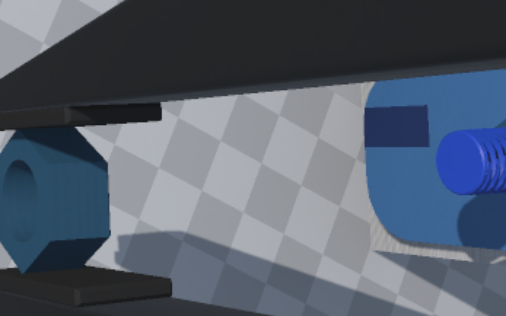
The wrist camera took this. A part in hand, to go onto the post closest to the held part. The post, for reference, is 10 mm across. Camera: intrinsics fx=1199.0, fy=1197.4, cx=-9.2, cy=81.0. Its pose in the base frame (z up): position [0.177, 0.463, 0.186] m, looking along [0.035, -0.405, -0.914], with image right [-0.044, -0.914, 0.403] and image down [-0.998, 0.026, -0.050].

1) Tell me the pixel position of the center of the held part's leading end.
(79, 197)
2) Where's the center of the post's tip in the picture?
(458, 163)
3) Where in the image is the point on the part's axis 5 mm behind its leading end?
(44, 199)
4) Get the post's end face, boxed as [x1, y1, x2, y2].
[434, 131, 483, 195]
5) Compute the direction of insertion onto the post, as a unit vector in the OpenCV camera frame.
[0.91, -0.03, 0.40]
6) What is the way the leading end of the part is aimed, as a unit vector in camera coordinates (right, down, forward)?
[0.91, -0.01, 0.42]
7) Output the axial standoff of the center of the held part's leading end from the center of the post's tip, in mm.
62.3 mm
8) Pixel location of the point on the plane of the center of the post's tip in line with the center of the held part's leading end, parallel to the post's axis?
(445, 170)
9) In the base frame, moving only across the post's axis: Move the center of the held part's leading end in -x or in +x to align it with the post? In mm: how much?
+x, 1.2 mm
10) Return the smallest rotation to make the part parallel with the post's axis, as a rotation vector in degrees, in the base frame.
[-1, 0, 1]
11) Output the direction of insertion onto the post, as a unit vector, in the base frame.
[0.00, -1.00, 0.00]
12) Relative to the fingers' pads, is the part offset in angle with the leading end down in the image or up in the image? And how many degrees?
down, 1°
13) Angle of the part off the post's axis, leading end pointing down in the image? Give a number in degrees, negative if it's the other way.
1
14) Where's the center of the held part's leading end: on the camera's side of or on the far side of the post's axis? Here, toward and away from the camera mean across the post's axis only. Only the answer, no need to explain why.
far side
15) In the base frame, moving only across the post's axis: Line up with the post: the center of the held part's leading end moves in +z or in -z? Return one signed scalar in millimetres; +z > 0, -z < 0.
2.8
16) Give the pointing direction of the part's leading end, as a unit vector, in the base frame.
[-0.02, -1.00, -0.01]
